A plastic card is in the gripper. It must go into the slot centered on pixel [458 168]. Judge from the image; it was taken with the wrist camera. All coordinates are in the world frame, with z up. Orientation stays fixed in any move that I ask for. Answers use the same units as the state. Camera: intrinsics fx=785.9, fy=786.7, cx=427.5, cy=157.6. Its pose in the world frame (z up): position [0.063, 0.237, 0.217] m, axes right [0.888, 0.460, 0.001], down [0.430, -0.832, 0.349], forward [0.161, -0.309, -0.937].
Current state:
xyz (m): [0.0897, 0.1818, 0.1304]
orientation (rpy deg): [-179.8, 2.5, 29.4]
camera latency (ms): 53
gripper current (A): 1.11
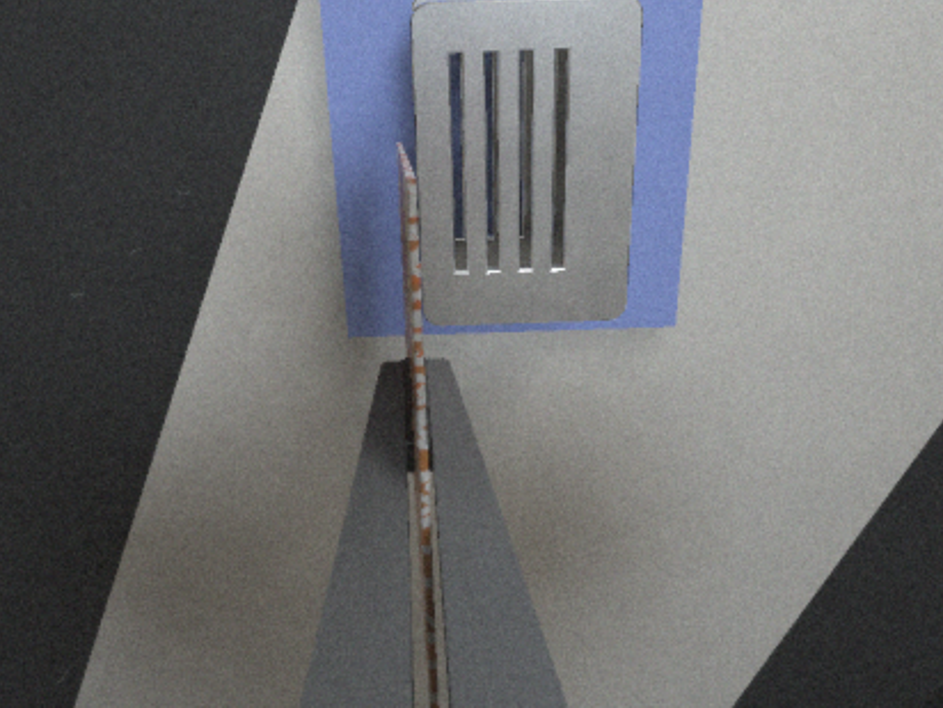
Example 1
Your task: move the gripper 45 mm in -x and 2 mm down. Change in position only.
[-0.0450, 0.0000, -0.0020]

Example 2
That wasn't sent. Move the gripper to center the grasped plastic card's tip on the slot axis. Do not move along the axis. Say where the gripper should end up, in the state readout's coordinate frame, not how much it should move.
[0.0956, 0.1971, 0.1304]
